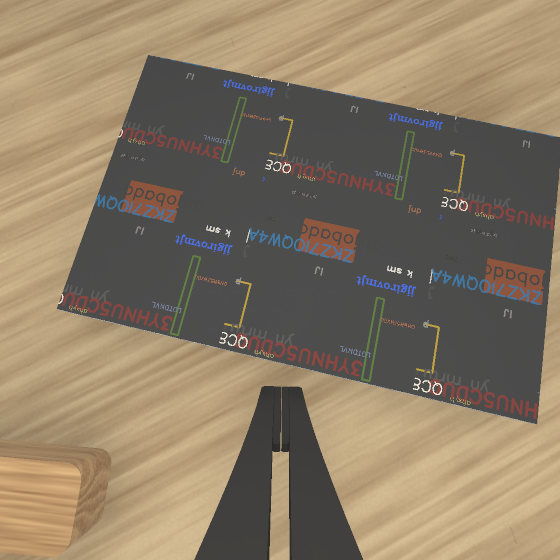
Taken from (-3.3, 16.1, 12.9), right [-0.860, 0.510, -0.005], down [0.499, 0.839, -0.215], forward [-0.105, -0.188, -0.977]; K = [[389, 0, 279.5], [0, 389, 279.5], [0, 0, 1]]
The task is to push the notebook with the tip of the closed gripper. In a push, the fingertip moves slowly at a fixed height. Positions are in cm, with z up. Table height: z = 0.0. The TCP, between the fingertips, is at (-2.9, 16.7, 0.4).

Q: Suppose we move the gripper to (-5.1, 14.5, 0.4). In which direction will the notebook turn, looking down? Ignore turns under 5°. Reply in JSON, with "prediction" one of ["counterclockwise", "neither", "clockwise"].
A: {"prediction": "neither"}

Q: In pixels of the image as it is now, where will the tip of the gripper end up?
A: (306, 292)

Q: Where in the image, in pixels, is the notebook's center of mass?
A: (319, 226)

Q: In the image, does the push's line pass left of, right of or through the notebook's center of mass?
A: Through it

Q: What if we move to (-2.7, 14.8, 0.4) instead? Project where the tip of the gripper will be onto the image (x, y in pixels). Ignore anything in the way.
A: (245, 340)
